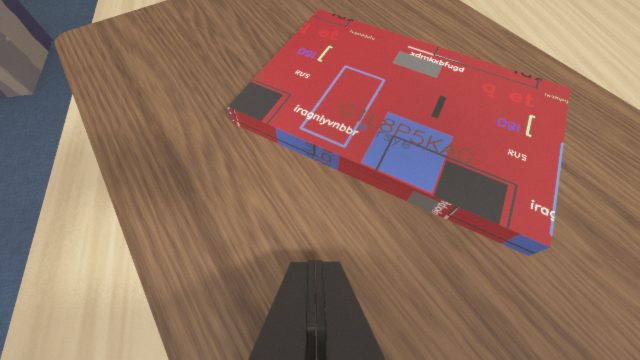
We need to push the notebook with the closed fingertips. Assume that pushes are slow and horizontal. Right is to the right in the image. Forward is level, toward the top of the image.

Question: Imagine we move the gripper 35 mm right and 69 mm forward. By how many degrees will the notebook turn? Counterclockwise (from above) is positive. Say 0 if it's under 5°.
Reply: 0

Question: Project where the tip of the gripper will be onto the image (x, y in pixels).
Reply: [388, 127]

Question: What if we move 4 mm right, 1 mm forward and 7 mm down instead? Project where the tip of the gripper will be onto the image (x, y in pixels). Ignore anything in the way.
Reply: [325, 276]

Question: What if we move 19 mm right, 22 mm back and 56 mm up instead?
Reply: [436, 353]

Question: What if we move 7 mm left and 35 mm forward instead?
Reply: [300, 188]

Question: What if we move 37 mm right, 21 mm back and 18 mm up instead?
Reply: [450, 343]
